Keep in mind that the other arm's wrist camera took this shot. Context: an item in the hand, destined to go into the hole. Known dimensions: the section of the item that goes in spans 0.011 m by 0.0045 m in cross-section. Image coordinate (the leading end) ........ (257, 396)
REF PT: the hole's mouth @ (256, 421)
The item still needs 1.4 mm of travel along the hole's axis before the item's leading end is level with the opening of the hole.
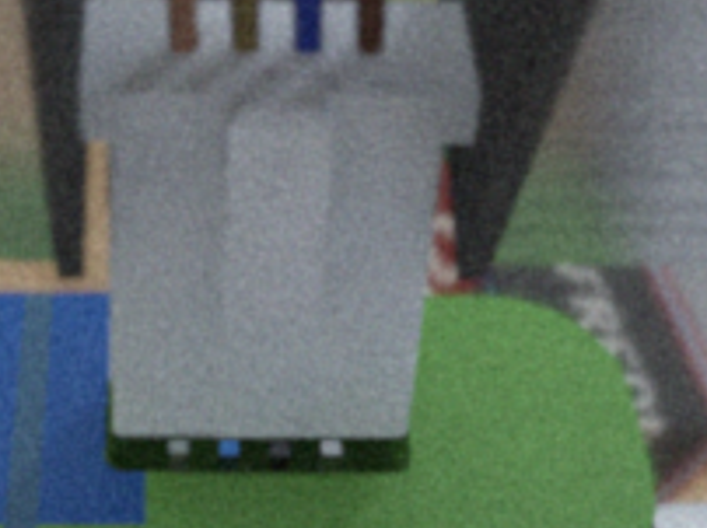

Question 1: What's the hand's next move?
It's lined up and straight, so push it straight in.
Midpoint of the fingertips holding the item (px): (267, 137)
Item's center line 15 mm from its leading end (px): (274, 86)
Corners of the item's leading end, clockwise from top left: (115, 352), (396, 354), (407, 442), (111, 440)
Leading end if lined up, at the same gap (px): (257, 396)
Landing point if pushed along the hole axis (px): (256, 421)
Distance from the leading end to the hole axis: 0 mm
